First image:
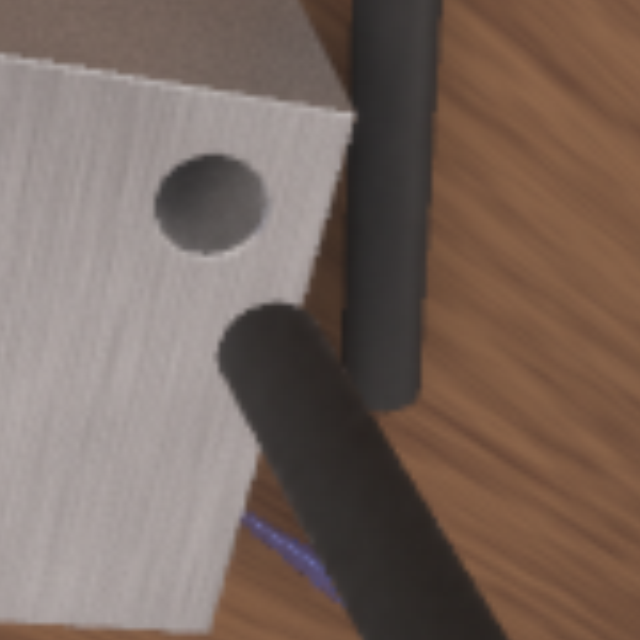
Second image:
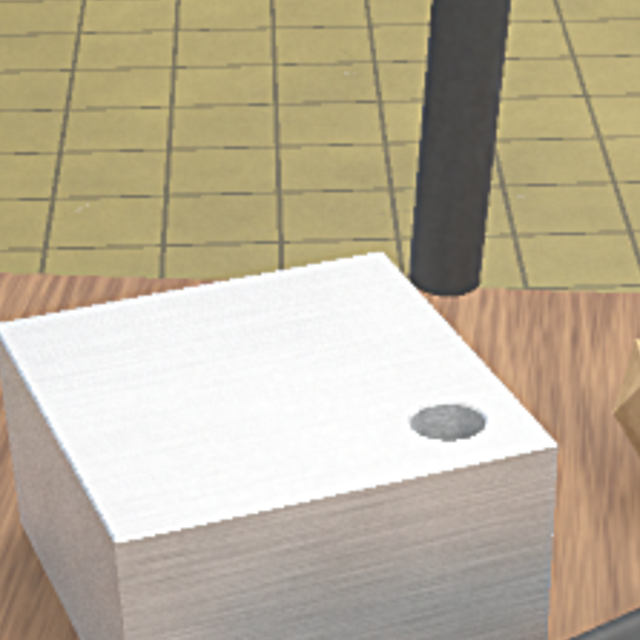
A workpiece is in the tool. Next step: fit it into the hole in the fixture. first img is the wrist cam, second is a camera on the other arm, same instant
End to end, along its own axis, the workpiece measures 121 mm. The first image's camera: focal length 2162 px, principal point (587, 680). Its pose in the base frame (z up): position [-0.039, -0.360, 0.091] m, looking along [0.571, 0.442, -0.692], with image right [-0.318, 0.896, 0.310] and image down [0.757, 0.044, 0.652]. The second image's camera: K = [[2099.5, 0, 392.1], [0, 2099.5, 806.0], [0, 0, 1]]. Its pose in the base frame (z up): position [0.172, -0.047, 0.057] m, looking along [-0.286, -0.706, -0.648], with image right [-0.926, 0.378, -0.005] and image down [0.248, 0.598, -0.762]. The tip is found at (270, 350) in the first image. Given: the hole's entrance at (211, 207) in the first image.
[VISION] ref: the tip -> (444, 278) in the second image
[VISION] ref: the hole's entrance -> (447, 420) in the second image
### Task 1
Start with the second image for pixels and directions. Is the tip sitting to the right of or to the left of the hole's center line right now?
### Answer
Left

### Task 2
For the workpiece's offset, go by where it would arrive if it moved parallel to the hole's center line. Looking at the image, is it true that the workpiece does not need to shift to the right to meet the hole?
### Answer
No

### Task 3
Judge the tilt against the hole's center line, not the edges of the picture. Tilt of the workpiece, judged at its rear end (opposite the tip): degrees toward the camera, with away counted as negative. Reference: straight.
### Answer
2°

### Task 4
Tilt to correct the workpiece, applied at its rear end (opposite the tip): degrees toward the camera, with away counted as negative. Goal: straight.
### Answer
-2°

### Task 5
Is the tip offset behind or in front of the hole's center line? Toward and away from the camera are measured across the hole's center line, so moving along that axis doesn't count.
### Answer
In front

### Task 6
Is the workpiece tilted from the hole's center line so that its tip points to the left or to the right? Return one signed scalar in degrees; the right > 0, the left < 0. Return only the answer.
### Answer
-4
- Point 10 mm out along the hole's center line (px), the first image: (230, 259)
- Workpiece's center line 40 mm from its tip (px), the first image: (411, 600)
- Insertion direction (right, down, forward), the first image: [-0.31, -0.65, 0.69]
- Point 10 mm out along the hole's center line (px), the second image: (448, 360)
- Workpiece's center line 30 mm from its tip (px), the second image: (464, 73)
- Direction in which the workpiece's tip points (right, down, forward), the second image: [-0.07, 0.73, 0.68]
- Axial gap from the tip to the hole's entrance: 23.8 mm
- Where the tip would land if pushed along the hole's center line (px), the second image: (442, 426)
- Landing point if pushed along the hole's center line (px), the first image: (221, 222)

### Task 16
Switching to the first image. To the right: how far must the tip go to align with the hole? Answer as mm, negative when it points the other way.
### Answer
-0.4
